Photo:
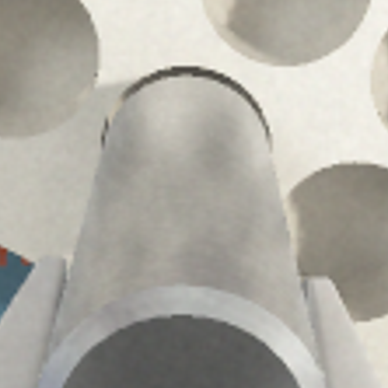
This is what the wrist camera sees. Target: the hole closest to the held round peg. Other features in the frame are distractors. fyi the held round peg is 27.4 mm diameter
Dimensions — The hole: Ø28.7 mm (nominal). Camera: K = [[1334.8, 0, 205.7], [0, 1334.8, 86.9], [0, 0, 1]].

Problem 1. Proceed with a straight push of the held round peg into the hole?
Yes. It's lined up and straight, so guide it straight in.
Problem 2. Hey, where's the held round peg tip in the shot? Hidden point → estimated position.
[186, 154]
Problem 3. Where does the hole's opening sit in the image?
[186, 150]
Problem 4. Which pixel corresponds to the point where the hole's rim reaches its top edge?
[186, 66]
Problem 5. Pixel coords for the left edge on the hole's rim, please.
[100, 150]
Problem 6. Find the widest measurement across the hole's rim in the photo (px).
171
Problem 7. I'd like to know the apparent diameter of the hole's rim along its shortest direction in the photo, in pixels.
165
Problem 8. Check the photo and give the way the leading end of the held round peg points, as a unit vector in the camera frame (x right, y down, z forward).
[-0.01, -0.20, 0.98]
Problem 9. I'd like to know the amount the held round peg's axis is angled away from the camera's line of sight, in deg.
14
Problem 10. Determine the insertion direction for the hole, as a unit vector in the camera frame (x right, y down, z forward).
[-0.01, -0.20, 0.98]
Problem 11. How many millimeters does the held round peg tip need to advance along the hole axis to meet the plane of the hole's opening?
Unclear from nearly end-on: about 0 to 7 mm. A look from the side would help.
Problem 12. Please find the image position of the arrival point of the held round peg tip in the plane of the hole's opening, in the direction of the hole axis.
[186, 149]
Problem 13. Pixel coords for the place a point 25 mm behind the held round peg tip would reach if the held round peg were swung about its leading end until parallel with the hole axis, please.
[186, 196]
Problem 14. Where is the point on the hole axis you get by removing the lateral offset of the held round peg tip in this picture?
[186, 154]
